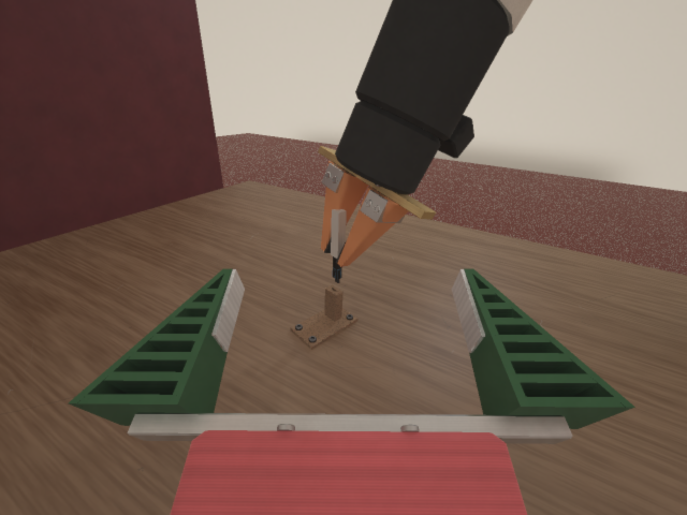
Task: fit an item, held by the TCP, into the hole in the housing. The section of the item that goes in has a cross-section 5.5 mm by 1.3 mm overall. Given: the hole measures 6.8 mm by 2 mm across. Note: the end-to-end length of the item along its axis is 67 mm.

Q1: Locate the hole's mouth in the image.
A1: x=334, y=289
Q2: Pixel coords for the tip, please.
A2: x=336, y=282
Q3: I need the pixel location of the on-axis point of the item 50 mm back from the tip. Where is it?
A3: x=338, y=230
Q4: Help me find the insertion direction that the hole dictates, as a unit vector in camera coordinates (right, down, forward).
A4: [-0.05, 0.87, 0.48]
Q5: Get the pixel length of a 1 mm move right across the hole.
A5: 1.1
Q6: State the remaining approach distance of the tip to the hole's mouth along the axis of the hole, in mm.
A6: 6.8 mm
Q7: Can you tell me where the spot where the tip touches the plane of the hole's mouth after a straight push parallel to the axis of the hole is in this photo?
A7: x=336, y=288
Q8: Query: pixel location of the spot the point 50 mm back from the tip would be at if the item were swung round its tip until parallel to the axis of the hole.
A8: x=339, y=230
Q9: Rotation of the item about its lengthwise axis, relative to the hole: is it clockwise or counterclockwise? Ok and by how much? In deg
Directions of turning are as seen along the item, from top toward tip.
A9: Can't tell exactly from this view: somewhere between 28 degrees clockwise and 41 degrees counterclockwise. I'd look again from closer, or from another side.
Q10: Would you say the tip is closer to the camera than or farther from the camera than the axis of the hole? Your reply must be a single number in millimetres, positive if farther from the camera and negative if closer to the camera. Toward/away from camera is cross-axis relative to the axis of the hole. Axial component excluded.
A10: +2.2
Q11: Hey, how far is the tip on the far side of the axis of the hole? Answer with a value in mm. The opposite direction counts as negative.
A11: +2.2
